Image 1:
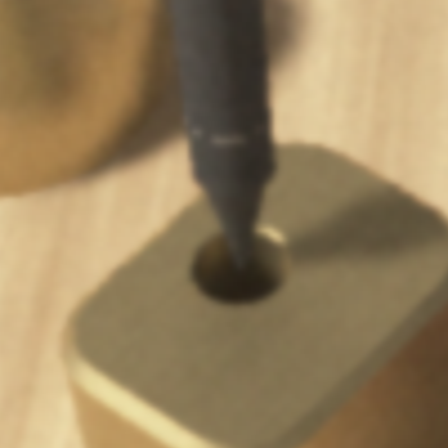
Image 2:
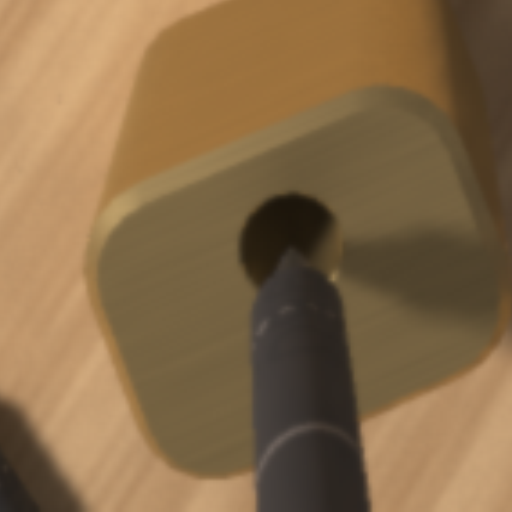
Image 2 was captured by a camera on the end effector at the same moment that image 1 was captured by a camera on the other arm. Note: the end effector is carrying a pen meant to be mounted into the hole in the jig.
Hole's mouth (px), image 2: [291, 247]
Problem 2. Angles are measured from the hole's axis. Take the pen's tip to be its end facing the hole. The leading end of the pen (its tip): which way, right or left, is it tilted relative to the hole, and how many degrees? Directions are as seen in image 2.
Left, 4°
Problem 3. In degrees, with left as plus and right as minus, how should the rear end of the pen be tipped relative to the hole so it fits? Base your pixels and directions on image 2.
+4°
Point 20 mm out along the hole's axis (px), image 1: [224, 150]
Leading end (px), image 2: [291, 251]
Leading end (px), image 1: [242, 266]
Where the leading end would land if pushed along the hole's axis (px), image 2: [291, 250]
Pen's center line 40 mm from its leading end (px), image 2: [308, 452]
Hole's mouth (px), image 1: [241, 265]
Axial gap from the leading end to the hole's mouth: 0.2 mm
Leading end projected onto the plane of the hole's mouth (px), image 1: [243, 267]
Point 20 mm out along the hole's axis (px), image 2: [283, 357]
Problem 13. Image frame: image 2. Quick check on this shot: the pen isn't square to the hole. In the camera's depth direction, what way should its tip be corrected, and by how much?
Toward the camera, 6°
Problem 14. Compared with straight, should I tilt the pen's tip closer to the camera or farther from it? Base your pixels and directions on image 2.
Closer to the camera.
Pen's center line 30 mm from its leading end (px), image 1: [224, 66]
